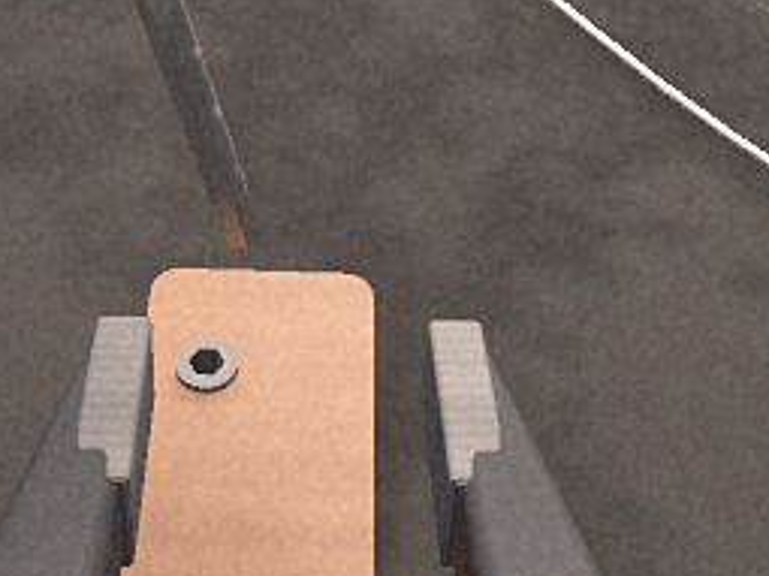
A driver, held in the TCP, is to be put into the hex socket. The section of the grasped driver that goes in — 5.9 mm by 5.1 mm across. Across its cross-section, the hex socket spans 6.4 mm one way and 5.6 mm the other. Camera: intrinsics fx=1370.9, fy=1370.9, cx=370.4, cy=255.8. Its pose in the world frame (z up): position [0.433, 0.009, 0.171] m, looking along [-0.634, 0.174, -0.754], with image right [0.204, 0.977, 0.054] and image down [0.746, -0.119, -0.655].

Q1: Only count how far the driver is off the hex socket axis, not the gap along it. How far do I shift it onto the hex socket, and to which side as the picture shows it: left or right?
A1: 6.8 mm to the left

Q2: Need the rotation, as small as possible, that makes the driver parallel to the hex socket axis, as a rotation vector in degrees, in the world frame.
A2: [-13, 3, 0]

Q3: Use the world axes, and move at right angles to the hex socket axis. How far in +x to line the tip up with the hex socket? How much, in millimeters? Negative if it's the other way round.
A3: -4.3

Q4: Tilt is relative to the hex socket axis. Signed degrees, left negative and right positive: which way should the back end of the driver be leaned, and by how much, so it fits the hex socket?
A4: +12.8°

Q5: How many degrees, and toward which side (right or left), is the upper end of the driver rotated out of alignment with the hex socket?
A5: 12.8° to the left

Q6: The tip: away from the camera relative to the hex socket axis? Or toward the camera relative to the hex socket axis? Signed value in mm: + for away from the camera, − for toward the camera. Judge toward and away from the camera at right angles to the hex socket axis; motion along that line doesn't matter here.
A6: -3.6

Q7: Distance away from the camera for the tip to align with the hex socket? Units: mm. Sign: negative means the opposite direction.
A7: 3.6

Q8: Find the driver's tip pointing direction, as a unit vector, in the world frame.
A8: [0.05, 0.22, -0.97]

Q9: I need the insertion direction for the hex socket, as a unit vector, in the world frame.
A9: [0.00, 0.00, -1.00]

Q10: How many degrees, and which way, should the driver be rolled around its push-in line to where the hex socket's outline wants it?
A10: 12.4° counterclockwise.

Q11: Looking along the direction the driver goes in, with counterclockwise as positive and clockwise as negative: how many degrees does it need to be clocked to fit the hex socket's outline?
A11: 12.4°
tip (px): [243, 236]
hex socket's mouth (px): [206, 361]
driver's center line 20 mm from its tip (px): [210, 143]
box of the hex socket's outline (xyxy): [189, 348, 224, 374]
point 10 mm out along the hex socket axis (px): [204, 326]
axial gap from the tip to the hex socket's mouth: 36.2 mm
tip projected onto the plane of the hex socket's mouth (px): [247, 376]
